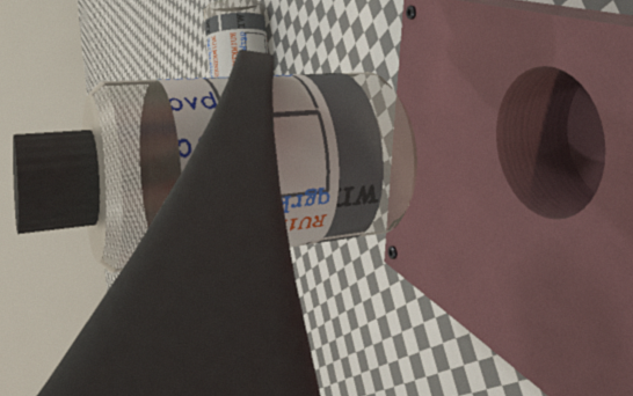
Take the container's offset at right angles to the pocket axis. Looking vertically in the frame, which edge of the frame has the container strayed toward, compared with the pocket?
The top edge
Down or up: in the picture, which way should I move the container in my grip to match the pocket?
down
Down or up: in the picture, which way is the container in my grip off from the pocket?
up
